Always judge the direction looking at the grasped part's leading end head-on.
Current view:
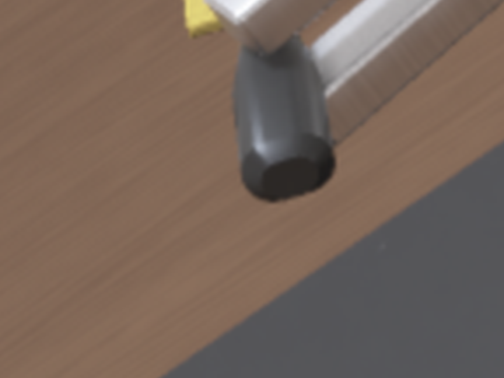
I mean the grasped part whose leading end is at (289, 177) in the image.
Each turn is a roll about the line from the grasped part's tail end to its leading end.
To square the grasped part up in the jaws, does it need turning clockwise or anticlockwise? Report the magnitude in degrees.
17 deg anticlockwise

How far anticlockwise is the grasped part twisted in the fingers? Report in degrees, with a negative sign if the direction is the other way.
-17

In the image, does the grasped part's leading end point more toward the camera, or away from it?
toward
